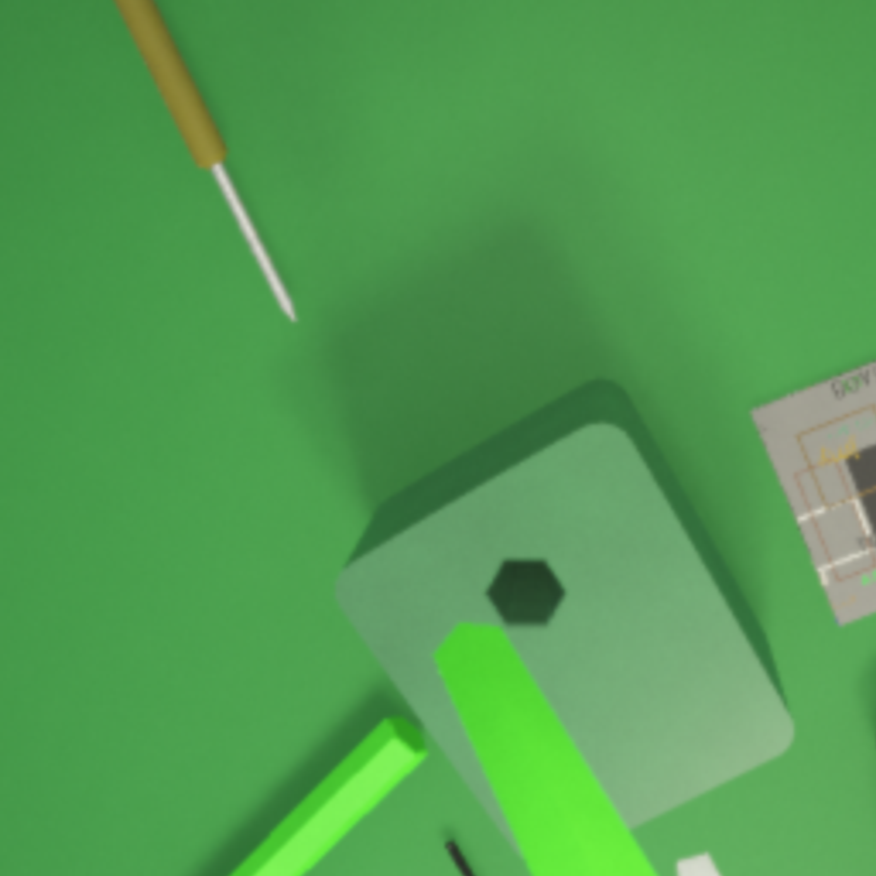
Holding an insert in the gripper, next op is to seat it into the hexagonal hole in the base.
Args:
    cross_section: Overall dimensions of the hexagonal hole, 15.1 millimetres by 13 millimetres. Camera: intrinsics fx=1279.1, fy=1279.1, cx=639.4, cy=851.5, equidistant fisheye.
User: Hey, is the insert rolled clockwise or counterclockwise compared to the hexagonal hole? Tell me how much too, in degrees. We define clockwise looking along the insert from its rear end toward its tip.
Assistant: Clockwise, 12°
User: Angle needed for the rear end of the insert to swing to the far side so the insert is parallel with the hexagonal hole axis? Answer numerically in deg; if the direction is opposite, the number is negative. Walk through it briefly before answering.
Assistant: Tip at (473, 657)
50 mm back along its center line: (548, 798)
If it were straight, that would be at (436, 820)
The difference has a component of 33.7 px to the near side
At about 7.15 px/mm, that's 33.7 / 7.15 = 4.7 mm
Its rear end leans asin(4.7 / 50) = 5° that way, so its tip points to the far side
=> 5
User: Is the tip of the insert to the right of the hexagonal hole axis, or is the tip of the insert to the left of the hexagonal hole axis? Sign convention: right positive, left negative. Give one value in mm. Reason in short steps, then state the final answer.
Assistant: Tip at (473, 657), hexagonal hole at (525, 593)
Gap along the axis ≈ 42.6 mm
Pushed straight in, it lands at (494, 567)
Its miss has a component of 35.4 px left
Scale that way ≈ 5.36 px/mm
Offset = 35.4 / 5.36 = 6.6 mm
=> -6.6
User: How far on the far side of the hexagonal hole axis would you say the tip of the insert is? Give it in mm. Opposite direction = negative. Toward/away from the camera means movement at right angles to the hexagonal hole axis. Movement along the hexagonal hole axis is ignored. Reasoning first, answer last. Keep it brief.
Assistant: Tip at (473, 657), hexagonal hole at (525, 593)
Gap along the axis ≈ 42.6 mm
Pushed straight in, it lands at (494, 567)
Its miss has a component of 19.5 px to the near side
Scale that way ≈ 5.02 px/mm
Offset = 19.5 / 5.02 = 3.9 mm
=> -3.9
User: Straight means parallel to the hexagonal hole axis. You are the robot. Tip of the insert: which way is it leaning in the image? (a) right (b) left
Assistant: b
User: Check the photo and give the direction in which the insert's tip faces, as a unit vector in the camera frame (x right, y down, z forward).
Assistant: [-0.30, -0.47, 0.83]
